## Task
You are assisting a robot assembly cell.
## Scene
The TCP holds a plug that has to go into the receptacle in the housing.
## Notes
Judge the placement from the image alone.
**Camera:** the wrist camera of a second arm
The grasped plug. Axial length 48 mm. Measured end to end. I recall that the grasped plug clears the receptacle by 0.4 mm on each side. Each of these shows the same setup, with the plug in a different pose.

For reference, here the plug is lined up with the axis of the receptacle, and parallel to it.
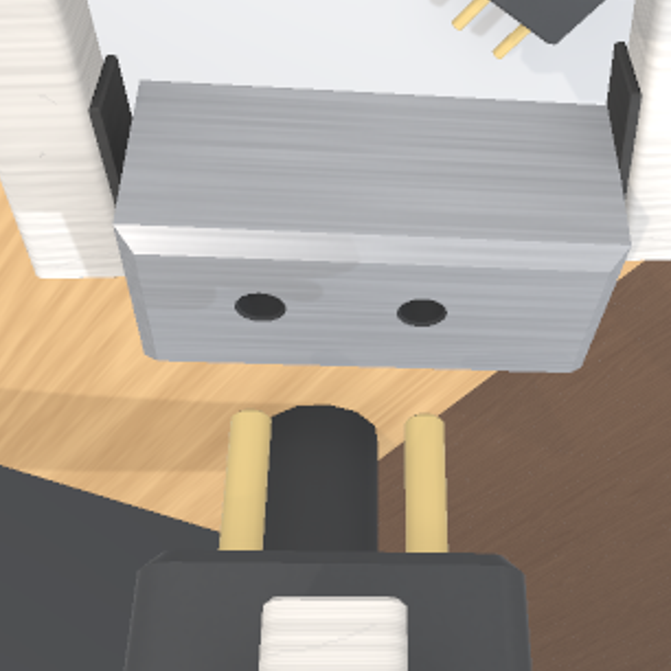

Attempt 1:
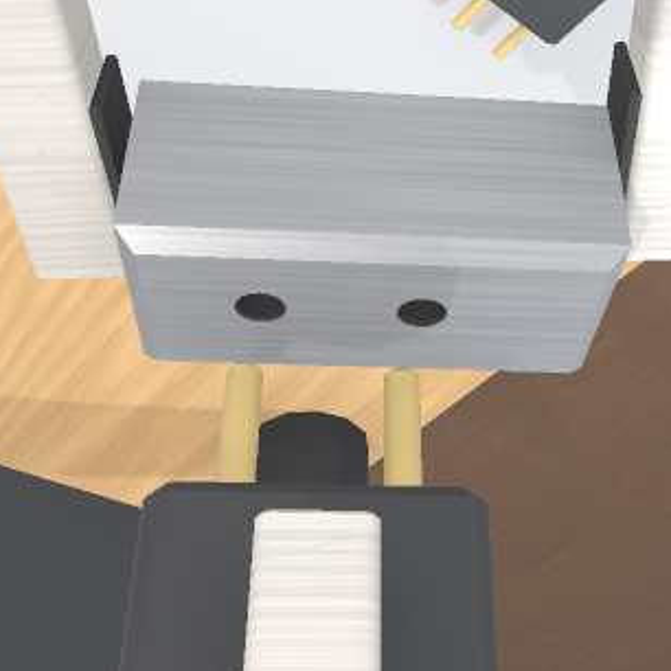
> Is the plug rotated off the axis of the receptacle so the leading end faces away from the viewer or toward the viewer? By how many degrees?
0°
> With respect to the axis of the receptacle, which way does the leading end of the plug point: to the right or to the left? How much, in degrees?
0°
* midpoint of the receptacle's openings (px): (341, 310)

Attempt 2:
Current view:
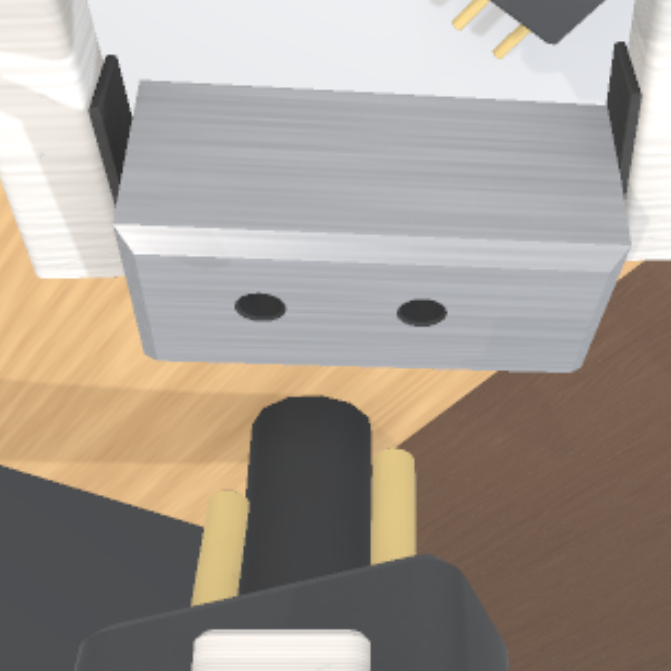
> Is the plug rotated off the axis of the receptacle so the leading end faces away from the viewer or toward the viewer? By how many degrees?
away, 14°
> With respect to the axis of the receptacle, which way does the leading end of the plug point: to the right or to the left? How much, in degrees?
right, 1°
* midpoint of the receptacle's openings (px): (341, 310)

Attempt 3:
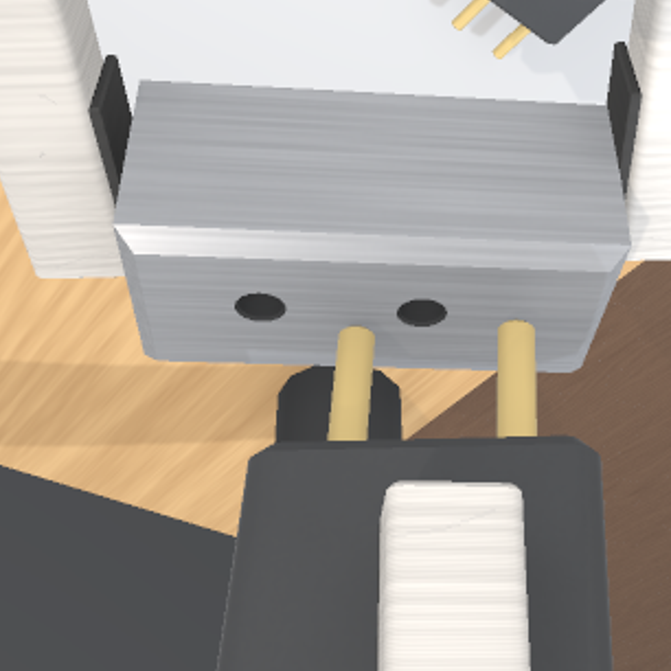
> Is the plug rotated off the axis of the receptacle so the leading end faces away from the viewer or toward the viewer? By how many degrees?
0°
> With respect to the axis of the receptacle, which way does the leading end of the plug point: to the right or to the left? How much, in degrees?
right, 4°
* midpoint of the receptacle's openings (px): (341, 310)

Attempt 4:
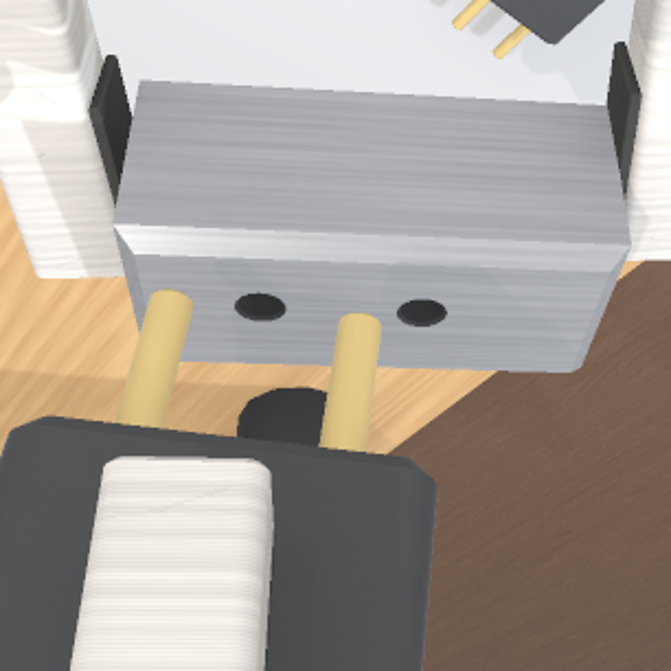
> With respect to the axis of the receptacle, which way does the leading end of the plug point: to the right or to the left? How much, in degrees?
right, 6°
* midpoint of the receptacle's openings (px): (341, 310)

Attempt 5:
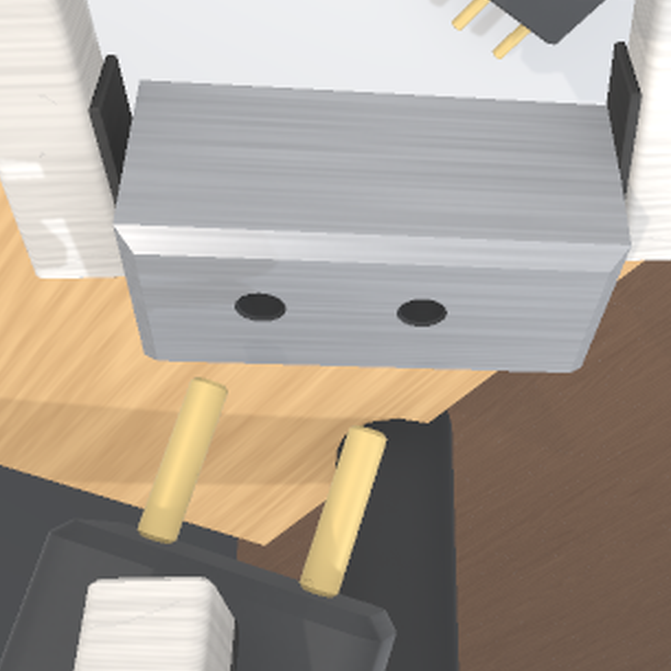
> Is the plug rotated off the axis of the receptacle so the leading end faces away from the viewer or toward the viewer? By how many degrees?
toward, 24°
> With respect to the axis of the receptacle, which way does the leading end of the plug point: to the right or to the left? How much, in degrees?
right, 16°
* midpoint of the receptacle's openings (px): (341, 310)

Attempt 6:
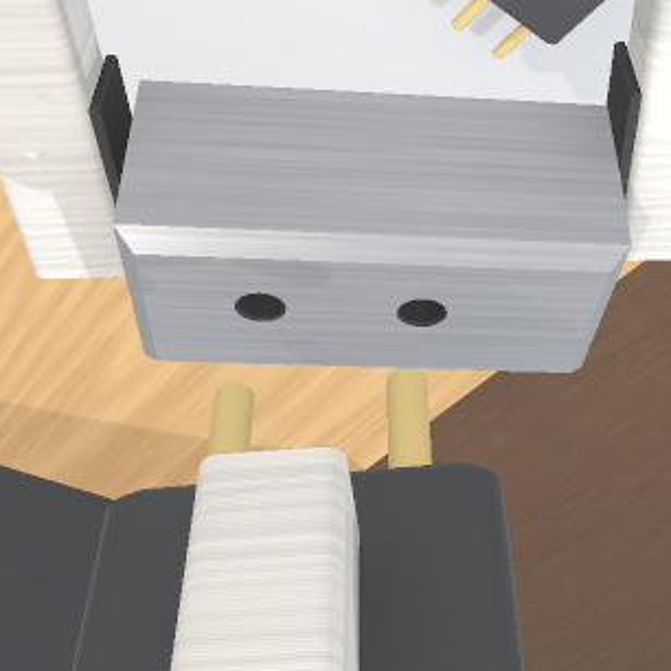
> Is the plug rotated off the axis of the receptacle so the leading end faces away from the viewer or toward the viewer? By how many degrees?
away, 13°
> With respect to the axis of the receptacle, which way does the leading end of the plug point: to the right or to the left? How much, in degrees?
0°
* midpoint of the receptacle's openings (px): (341, 310)

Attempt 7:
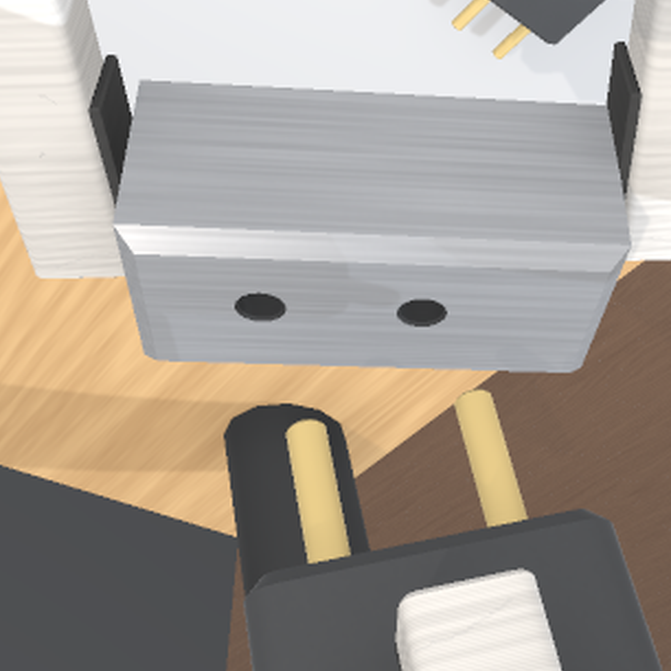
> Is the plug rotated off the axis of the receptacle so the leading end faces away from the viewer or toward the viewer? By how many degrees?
0°
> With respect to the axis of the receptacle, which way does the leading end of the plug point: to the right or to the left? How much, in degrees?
left, 12°
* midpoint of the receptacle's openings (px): (341, 310)
